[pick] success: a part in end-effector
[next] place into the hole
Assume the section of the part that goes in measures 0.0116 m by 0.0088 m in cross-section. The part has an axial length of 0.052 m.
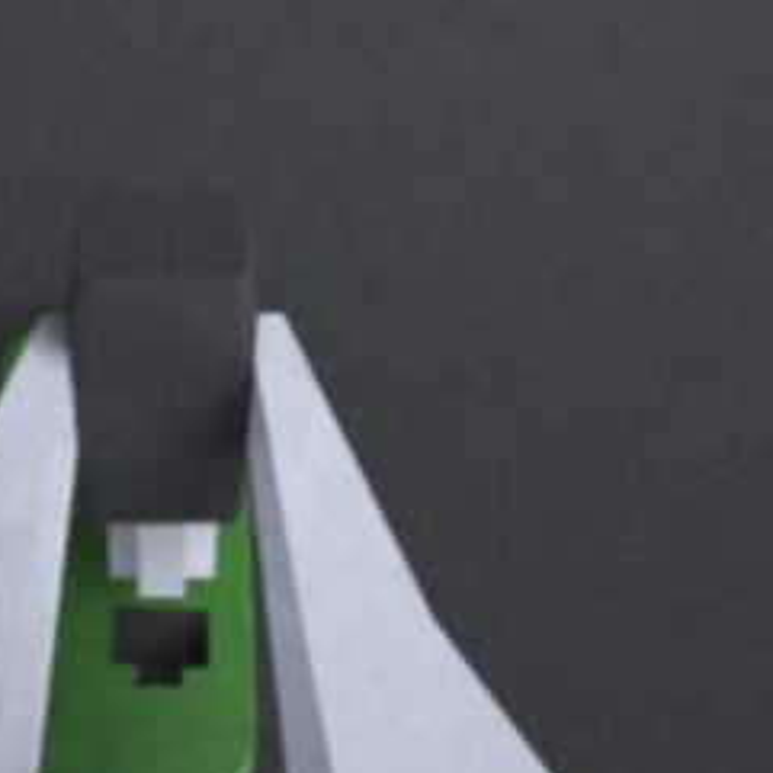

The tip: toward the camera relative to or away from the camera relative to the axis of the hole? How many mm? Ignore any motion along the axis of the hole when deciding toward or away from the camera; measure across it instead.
3.5 mm away
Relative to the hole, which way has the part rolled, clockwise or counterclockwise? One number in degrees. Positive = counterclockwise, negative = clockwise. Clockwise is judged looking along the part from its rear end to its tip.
2
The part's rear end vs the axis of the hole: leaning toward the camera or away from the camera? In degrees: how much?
0°
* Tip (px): [162, 551]
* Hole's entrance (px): [160, 636]
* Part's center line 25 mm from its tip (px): [162, 421]
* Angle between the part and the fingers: 69°
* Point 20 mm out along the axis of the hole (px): [160, 549]
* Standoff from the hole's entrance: 13.2 mm
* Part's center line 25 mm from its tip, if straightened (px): [162, 421]
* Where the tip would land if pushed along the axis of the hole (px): [162, 607]
